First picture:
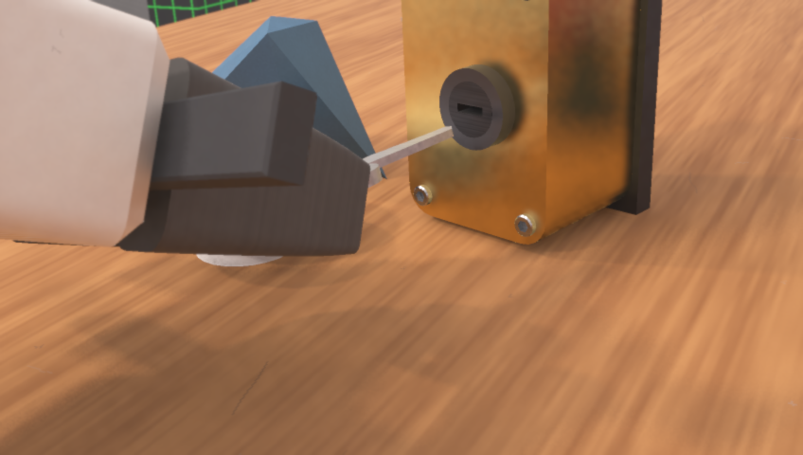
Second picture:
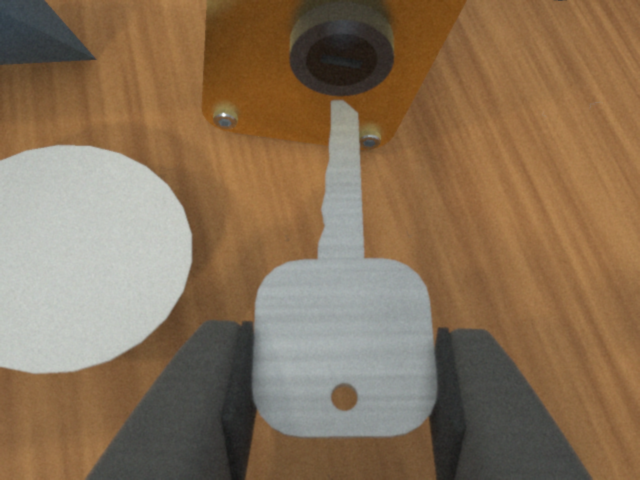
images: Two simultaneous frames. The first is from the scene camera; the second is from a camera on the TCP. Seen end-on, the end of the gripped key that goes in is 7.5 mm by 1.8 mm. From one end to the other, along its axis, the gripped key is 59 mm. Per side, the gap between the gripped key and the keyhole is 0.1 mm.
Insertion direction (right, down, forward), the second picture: [0.02, -0.89, 0.46]
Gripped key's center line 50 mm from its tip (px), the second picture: (343, 371)
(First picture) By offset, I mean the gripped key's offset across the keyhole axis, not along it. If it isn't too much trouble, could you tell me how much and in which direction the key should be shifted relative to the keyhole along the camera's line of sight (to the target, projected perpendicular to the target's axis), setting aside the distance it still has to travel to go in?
1 mm toward the camera
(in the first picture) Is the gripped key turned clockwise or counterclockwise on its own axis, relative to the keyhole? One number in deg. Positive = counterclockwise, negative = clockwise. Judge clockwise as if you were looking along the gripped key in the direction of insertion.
14
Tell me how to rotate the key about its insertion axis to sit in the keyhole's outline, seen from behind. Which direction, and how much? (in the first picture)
Clockwise, 14 degrees
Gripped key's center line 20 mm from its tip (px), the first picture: (389, 154)
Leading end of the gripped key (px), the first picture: (448, 130)
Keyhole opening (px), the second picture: (341, 61)
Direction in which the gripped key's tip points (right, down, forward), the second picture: [0.00, -0.91, 0.42]
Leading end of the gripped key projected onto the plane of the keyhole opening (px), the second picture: (337, 72)
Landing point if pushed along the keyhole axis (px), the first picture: (470, 122)
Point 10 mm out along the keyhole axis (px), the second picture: (341, 102)
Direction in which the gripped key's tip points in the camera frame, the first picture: [0.67, -0.34, 0.66]
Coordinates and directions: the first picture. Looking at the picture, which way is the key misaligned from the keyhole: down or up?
Down
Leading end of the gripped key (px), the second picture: (337, 103)
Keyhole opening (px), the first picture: (470, 109)
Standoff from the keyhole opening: 8 mm
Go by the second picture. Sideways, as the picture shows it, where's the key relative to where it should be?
Too far left
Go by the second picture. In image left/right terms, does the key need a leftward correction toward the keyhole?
No
